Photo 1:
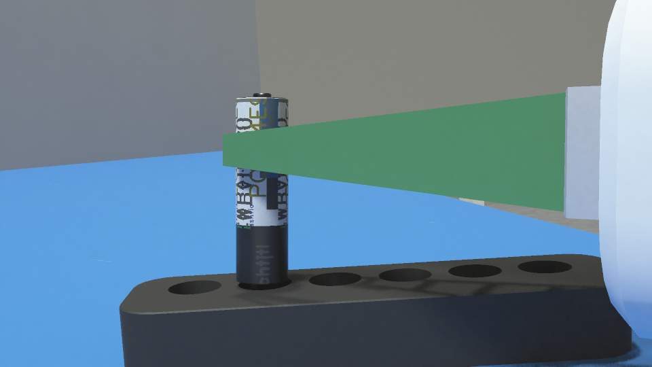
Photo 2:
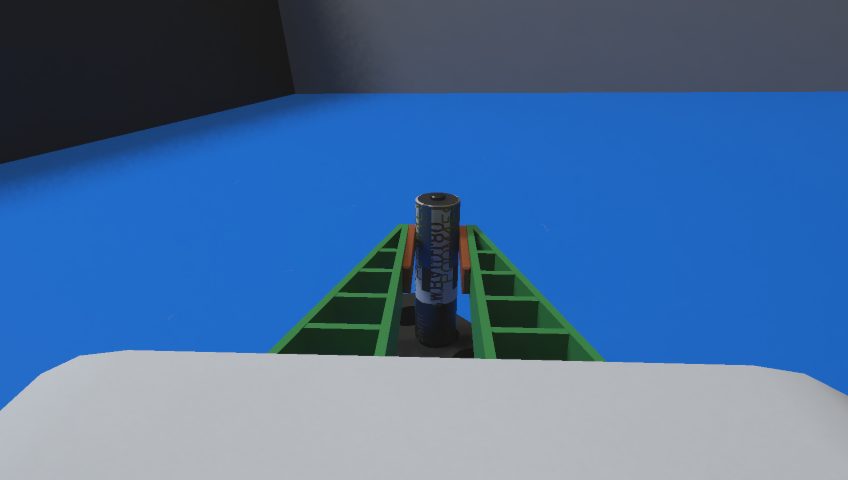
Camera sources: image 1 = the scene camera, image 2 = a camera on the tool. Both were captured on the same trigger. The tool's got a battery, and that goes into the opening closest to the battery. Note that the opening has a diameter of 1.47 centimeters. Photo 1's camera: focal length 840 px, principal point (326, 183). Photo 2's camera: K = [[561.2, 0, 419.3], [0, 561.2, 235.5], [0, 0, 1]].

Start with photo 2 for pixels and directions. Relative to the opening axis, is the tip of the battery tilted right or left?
Left

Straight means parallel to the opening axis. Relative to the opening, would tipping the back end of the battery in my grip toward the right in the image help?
No

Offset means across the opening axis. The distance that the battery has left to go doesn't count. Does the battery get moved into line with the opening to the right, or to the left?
right

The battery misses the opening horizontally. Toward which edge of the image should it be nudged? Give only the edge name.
right
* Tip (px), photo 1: (262, 281)
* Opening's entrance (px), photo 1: (265, 283)
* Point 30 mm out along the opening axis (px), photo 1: (257, 175)
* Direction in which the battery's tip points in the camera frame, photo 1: [0.00, 1.00, 0.04]
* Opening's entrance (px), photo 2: (439, 336)
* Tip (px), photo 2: (435, 334)
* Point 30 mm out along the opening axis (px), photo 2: (430, 258)
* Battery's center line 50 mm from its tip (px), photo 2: (437, 198)
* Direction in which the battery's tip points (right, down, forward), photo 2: [0.00, 0.93, 0.38]
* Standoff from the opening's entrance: 0.9 mm
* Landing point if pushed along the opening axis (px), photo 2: (435, 336)
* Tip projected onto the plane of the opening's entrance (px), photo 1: (262, 284)

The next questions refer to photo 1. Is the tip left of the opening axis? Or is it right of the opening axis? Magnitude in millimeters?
Left, 0.8 mm

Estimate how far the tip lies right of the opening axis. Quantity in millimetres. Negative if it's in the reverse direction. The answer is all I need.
-0.8
